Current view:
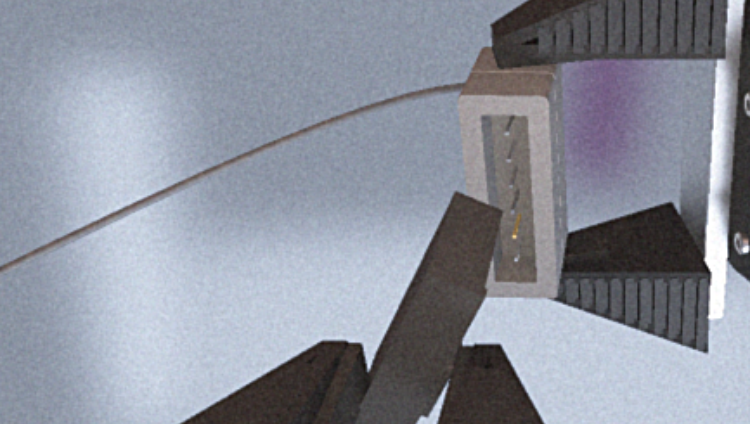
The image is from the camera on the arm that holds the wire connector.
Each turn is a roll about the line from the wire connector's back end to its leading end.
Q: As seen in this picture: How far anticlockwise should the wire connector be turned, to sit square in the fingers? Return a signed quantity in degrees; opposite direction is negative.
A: 27
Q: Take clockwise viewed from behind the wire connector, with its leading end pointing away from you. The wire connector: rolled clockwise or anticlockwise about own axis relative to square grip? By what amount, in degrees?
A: Clockwise, 27°
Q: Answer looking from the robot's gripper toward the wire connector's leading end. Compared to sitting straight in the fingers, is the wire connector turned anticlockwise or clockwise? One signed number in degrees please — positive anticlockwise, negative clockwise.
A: -27
